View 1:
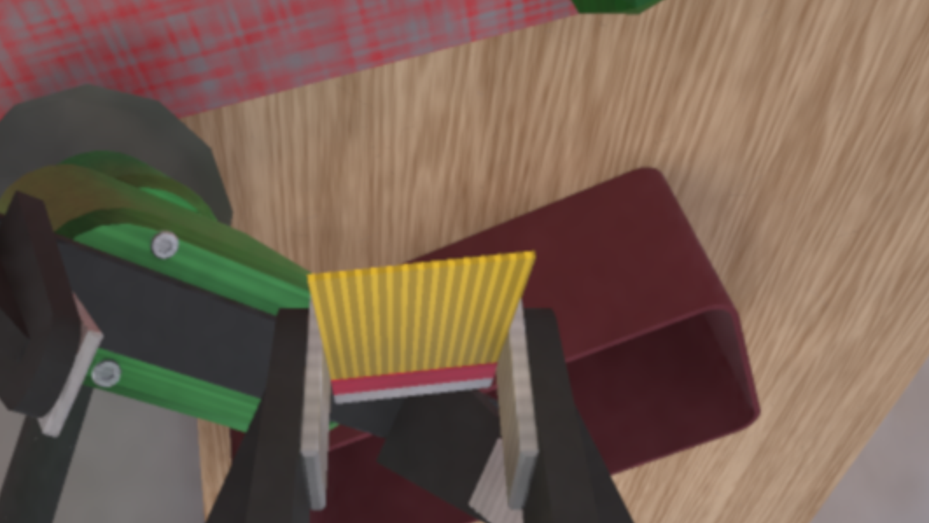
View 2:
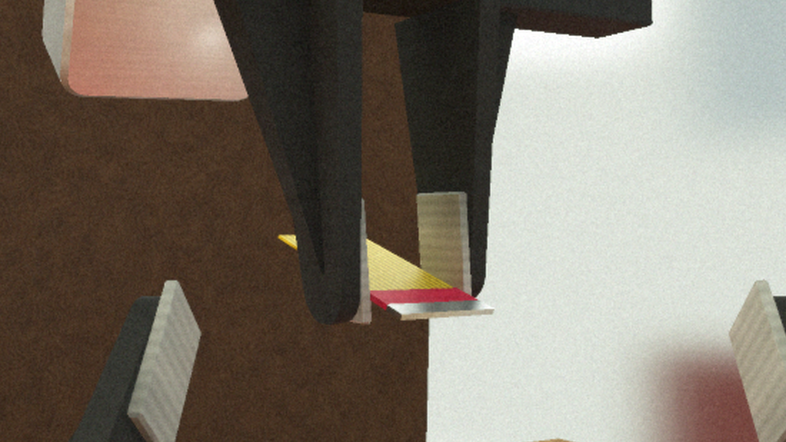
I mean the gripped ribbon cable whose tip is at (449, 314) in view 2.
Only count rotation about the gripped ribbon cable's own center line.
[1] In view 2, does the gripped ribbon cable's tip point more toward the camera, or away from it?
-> toward
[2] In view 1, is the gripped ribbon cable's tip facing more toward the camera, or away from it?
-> away
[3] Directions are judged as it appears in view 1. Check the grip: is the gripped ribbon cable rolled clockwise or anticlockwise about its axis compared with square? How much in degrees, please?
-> anticlockwise, 6°
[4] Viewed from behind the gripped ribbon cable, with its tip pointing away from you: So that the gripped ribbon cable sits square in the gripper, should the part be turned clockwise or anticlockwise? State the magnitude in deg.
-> clockwise, 6°
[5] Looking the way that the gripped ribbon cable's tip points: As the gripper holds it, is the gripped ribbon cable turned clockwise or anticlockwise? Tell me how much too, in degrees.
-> anticlockwise, 6°
